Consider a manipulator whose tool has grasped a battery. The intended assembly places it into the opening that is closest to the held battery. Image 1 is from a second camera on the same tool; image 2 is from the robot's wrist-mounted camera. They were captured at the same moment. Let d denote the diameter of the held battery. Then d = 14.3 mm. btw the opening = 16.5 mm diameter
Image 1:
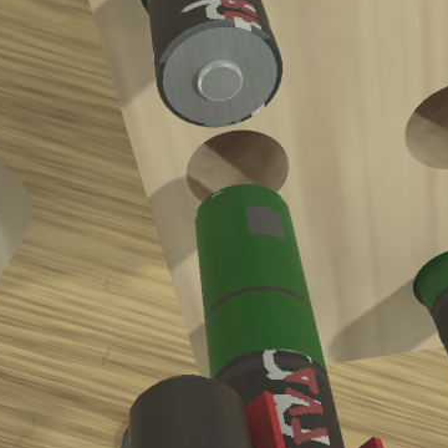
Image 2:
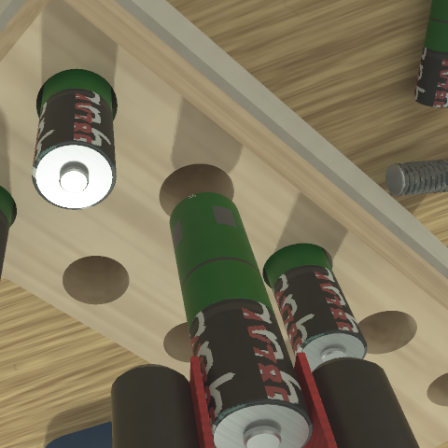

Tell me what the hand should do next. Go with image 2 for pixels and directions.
Swing the battery's back end 2° away from the viewer, pivoting on its tip. Move the battery 1 mm away from the viewer. Then push it straight in.
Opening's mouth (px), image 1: x=237, y=171
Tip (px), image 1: x=241, y=217
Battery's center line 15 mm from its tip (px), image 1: x=253, y=291
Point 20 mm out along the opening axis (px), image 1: x=256, y=257
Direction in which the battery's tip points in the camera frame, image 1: [0.06, -0.63, 0.77]
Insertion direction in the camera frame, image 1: [0.04, -0.60, 0.80]
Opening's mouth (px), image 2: x=196, y=194
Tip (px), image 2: x=204, y=219
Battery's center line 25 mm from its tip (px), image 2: x=226, y=305
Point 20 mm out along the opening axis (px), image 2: x=211, y=255
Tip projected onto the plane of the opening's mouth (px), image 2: x=196, y=190
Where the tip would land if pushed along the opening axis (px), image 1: x=232, y=176
